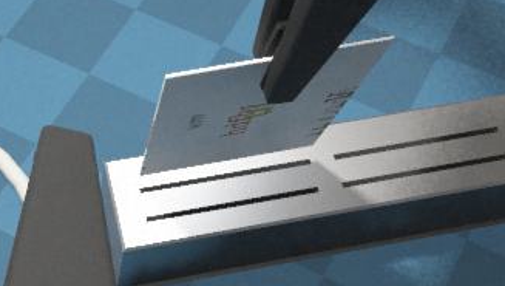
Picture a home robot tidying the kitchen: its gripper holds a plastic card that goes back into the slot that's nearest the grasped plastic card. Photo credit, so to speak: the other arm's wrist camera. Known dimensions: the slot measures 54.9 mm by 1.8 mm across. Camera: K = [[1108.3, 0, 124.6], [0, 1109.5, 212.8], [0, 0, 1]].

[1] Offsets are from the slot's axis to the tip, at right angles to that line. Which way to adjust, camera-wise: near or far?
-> Near.
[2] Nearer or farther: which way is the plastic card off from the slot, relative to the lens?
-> Farther
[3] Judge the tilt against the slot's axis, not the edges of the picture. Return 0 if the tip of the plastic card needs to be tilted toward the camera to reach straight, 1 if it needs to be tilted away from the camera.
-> 0
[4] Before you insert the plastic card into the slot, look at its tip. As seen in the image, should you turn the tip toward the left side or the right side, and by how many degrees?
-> The right side, 3 degrees
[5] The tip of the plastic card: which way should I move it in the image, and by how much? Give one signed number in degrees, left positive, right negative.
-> -3°
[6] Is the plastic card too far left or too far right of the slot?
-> left
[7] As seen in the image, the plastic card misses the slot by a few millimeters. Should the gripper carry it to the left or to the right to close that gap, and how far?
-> To the right, 1.5 mm
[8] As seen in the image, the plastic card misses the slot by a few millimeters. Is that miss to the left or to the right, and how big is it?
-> To the left, 1.5 mm
